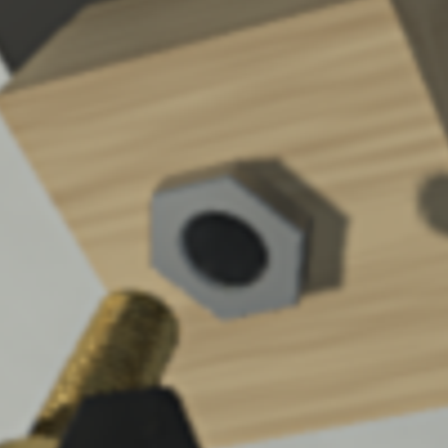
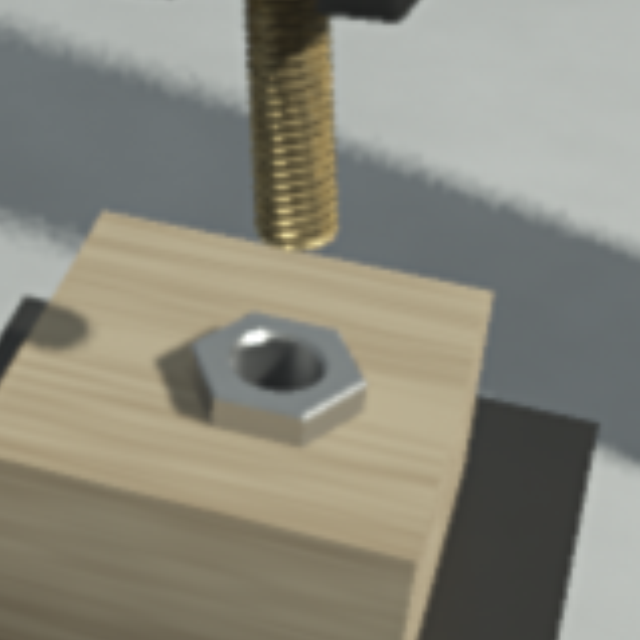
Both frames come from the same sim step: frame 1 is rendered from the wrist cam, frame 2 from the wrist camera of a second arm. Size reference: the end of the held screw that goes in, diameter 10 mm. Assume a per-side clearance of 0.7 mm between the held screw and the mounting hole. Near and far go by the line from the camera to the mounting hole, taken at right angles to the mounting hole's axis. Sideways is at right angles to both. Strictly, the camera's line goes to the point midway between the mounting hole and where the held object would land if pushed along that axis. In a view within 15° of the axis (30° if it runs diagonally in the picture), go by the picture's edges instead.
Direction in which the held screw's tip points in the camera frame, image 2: [0.11, 0.87, 0.48]
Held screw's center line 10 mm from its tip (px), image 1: x=116, y=368
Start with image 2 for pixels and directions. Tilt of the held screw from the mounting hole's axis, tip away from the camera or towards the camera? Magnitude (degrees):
Towards, 1°
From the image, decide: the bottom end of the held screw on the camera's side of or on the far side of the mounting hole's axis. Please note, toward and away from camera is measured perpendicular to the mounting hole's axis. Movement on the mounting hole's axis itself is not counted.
Camera's side
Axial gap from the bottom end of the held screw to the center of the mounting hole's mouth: 22.1 mm
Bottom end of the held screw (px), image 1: x=139, y=322
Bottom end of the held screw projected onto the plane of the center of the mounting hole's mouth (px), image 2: x=280, y=380
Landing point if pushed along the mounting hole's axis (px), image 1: x=203, y=229
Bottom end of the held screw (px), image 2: x=296, y=231
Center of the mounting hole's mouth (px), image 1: x=225, y=252
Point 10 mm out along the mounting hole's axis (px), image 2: x=284, y=296
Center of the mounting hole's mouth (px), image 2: x=277, y=361
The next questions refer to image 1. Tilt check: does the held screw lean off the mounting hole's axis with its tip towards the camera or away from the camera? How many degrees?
Away, 6°
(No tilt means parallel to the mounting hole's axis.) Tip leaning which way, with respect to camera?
Away from the camera.
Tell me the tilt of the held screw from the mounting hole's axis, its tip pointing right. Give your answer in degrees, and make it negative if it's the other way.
-4
